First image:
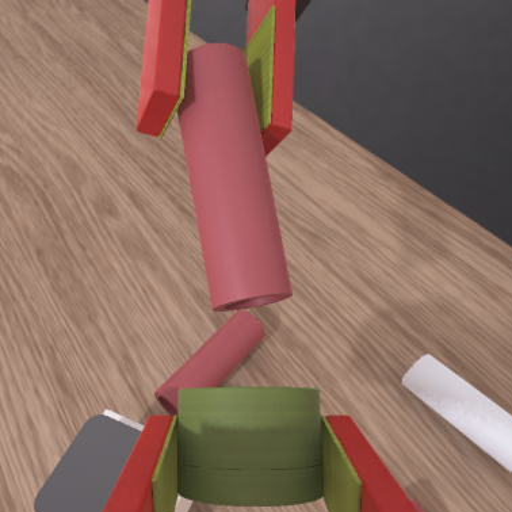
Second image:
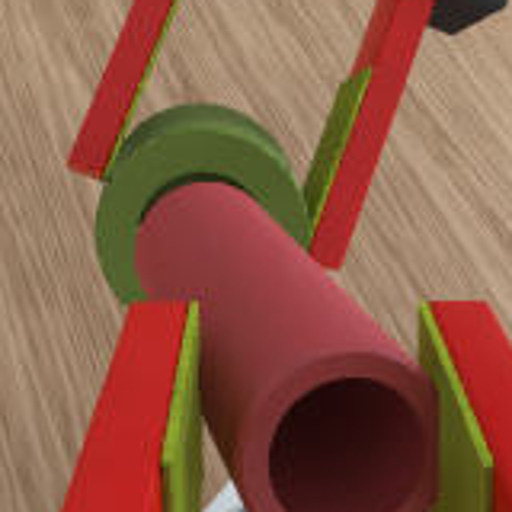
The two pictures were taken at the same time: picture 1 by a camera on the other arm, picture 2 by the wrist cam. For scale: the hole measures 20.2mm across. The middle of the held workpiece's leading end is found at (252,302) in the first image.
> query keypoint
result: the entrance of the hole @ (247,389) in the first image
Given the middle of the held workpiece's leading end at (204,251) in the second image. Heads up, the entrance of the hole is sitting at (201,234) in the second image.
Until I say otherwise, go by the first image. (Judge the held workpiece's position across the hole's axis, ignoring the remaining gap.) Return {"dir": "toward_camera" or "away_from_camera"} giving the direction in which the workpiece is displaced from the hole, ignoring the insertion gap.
{"dir": "toward_camera"}
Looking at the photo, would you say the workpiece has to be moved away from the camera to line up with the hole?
Yes
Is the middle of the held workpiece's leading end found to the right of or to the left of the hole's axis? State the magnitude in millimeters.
right, 1.5 mm
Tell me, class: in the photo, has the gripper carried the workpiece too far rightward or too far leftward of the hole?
It has carried it too far rightward.
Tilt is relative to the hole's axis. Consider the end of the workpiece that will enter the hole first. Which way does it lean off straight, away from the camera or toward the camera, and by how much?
Away from the camera, 5°
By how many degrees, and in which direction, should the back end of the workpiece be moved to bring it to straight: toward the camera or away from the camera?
5°, away from the camera
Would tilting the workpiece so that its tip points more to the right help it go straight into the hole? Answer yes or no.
no
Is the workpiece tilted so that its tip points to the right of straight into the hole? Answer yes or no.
yes
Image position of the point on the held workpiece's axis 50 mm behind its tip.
(216,111)
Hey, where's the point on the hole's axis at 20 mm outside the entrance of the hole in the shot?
(246,308)
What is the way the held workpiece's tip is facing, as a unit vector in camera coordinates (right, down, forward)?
[0.17, 0.98, -0.10]
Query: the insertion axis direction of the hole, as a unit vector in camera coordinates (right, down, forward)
[0.00, 0.99, -0.17]
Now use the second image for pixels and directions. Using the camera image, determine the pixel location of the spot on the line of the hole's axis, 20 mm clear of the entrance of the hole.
(204,274)
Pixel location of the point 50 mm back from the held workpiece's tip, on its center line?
(308,399)
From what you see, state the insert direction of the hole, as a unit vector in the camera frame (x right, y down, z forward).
[0.01, -0.10, 0.99]
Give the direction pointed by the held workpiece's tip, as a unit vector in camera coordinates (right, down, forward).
[-0.17, -0.10, 0.98]
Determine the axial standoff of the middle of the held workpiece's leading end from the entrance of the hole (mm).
20.8 mm
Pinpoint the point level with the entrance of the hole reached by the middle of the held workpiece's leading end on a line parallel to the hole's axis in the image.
(201,212)
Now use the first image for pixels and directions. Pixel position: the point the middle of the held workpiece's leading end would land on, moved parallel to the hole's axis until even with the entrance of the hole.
(254,388)
